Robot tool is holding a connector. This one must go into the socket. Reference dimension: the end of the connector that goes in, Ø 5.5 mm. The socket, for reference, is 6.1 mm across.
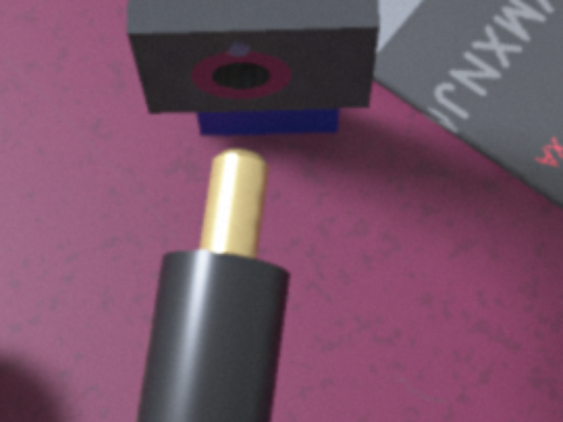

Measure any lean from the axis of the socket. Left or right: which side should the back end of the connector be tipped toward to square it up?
Right

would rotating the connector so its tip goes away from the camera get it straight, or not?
yes

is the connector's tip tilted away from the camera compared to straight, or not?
no

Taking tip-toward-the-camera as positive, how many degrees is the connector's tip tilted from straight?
6 degrees

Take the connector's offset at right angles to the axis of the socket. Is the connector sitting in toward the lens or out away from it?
in

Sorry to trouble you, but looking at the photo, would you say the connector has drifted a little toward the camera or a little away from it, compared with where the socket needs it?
toward

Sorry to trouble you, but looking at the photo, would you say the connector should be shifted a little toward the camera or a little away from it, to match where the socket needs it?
away
